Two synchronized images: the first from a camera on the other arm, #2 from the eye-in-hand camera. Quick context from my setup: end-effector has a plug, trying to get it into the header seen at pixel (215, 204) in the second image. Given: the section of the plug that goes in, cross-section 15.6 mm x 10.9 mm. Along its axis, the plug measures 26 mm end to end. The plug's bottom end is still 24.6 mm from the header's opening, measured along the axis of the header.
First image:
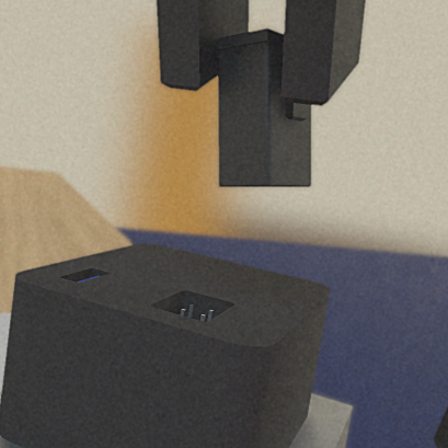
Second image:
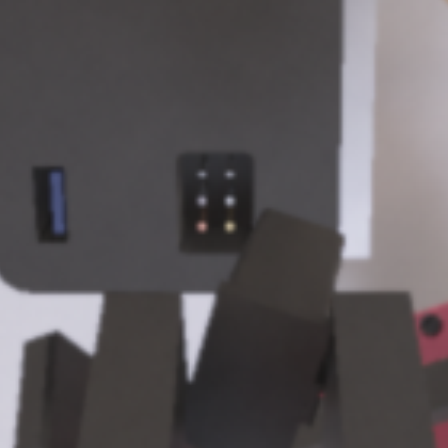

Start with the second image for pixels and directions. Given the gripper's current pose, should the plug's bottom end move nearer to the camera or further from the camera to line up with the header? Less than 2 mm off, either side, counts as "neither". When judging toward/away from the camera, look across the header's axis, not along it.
neither
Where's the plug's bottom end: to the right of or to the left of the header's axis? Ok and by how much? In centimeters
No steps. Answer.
right, 1.00 cm
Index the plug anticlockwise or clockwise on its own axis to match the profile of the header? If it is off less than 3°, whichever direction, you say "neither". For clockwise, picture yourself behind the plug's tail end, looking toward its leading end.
anticlockwise
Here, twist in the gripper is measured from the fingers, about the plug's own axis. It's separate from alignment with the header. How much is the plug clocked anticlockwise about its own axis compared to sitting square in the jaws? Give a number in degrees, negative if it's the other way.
-16
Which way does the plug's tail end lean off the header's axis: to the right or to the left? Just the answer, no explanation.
left
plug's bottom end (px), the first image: [265, 187]
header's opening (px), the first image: [194, 304]
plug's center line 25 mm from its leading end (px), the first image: [265, 48]
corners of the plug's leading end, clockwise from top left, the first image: [215, 187], [268, 186], [313, 187], [263, 187]
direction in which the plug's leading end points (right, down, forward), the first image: [0.00, 1.00, 0.02]
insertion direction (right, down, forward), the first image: [-0.15, 0.98, 0.12]
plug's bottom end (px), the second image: [288, 275]
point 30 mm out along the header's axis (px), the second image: [204, 297]
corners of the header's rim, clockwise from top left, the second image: [175, 152], [254, 152], [254, 254], [178, 254]
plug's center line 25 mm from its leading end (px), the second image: [251, 380]
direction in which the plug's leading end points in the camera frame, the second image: [0.18, -0.20, 0.96]
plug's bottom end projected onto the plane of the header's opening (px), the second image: [282, 202]
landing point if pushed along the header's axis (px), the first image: [244, 317]
